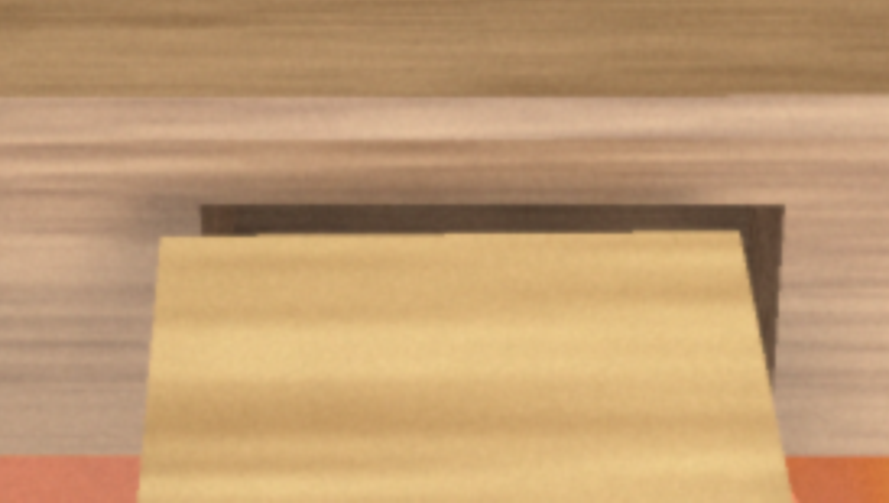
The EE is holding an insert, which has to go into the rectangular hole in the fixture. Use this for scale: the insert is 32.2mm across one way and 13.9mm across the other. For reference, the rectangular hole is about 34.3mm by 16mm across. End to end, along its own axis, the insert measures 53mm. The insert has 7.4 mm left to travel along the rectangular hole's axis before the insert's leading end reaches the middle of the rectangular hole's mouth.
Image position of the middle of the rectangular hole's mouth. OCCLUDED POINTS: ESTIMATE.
[491, 308]
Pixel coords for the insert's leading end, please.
[448, 331]
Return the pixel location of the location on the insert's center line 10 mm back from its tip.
[455, 455]
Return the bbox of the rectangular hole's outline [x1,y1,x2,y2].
[199, 203, 785, 409]
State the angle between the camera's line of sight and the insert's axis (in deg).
40.6°
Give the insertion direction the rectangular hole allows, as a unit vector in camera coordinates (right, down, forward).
[0.02, -0.49, 0.87]
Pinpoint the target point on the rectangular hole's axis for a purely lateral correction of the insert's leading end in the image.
[492, 395]
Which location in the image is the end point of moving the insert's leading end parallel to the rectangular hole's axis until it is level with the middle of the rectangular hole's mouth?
[449, 246]
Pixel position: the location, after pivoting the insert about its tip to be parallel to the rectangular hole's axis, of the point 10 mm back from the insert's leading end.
[447, 458]
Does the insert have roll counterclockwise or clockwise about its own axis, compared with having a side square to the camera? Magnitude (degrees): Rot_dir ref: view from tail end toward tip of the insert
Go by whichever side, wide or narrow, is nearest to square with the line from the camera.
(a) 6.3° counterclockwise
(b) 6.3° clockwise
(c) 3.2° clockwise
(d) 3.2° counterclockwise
c
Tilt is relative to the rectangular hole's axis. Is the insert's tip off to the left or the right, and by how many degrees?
The left, 2.4°
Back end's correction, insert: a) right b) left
b
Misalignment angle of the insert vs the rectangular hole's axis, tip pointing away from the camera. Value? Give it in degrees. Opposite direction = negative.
1.3
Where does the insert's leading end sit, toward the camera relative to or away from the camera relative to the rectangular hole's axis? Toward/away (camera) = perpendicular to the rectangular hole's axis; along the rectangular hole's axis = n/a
toward
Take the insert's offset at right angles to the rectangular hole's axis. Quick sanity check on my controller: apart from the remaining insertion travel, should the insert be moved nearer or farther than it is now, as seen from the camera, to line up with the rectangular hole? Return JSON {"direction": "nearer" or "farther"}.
{"direction": "farther"}
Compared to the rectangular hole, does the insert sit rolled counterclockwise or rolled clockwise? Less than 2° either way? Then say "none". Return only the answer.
none
